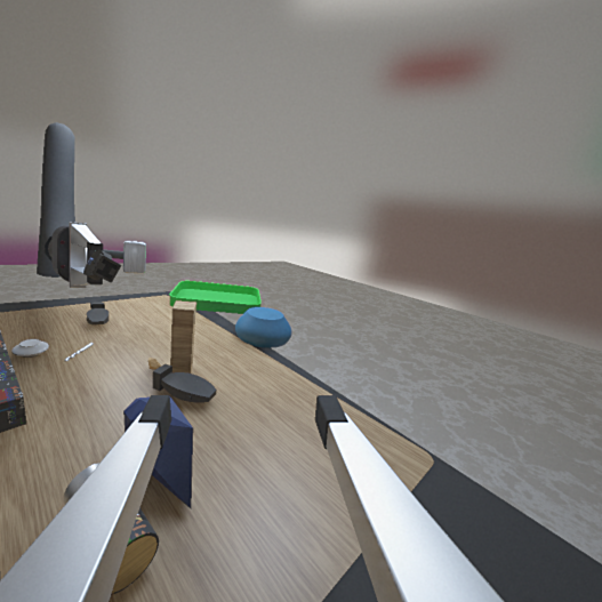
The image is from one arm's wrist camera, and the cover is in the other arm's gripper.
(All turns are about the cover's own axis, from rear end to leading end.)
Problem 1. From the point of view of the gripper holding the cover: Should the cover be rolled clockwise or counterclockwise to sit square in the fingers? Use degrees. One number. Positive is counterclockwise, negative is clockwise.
-27

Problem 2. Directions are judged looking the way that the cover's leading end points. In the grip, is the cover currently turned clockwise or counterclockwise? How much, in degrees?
Counterclockwise, 27°

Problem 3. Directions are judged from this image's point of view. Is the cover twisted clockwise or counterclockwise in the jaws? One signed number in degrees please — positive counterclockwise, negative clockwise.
-27

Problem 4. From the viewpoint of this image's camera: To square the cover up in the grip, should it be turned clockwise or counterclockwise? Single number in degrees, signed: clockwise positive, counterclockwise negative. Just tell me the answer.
-27
